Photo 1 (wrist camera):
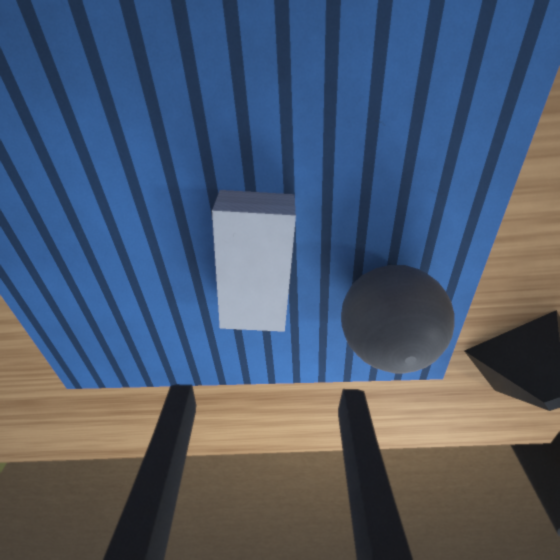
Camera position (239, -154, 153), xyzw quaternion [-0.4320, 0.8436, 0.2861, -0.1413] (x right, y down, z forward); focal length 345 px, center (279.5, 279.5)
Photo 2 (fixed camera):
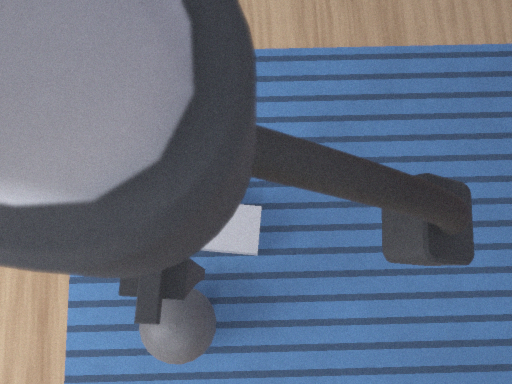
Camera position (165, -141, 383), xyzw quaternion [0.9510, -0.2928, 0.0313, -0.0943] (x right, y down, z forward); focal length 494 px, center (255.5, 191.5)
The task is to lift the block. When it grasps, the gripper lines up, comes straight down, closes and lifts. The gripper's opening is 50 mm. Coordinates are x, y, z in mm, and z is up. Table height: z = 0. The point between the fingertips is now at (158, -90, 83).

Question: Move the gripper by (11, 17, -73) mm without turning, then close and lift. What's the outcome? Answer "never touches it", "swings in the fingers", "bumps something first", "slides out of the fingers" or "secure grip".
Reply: bumps something first

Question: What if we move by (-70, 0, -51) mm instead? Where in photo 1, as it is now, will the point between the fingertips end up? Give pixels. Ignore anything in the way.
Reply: (346, 377)

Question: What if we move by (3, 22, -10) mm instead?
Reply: (219, 389)

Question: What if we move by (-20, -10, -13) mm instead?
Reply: (320, 384)

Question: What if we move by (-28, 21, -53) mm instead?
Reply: (271, 349)
